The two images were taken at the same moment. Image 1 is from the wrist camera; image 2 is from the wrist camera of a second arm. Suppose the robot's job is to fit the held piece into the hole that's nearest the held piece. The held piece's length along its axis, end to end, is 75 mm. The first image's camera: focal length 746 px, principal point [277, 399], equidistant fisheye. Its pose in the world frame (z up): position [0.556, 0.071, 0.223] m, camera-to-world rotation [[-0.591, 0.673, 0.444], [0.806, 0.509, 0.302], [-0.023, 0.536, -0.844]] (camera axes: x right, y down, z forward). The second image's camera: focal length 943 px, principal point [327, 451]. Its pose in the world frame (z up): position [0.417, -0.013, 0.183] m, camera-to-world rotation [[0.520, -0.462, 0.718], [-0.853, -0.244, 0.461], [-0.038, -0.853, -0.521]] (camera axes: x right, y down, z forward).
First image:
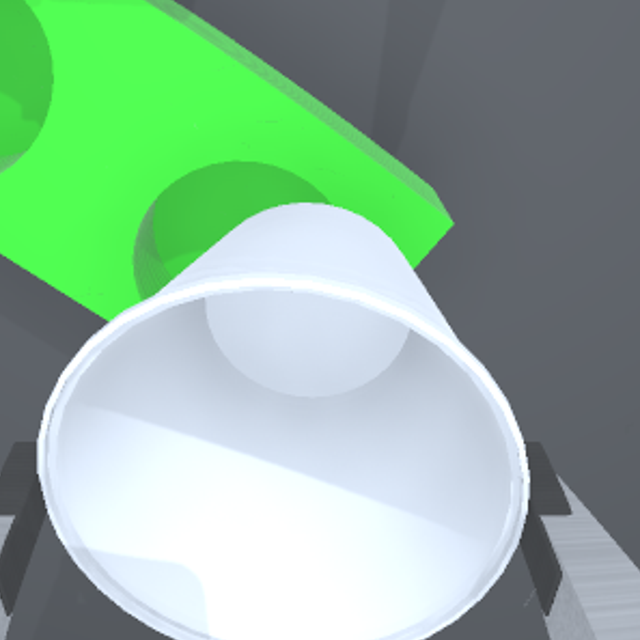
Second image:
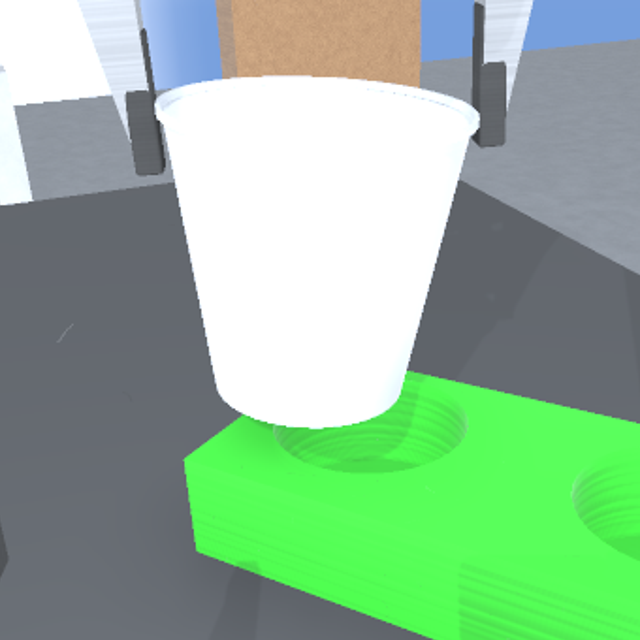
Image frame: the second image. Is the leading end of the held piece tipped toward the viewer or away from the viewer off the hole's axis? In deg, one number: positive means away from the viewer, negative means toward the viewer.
0

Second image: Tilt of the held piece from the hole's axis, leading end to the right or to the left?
Left

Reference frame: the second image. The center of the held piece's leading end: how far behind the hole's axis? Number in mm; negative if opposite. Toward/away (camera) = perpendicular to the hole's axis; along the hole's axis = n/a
3.9

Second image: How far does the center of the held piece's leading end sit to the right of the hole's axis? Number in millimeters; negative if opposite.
-17.0

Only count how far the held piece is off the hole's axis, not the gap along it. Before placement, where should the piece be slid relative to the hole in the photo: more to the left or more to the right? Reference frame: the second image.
It should be slid more to the right.
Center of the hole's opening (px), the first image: [242, 268]
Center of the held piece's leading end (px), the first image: [308, 306]
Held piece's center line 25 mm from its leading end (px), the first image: [301, 356]
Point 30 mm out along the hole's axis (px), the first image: [233, 321]
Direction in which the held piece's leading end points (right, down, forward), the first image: [0.10, -0.53, 0.84]
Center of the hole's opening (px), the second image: [369, 420]
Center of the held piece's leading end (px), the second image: [308, 382]
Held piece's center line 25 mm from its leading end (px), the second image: [311, 299]
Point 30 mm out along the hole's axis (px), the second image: [368, 323]
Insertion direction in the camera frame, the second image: [0.04, 0.85, 0.52]
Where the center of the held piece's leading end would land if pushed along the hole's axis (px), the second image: [310, 416]
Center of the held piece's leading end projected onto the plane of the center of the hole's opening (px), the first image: [307, 287]
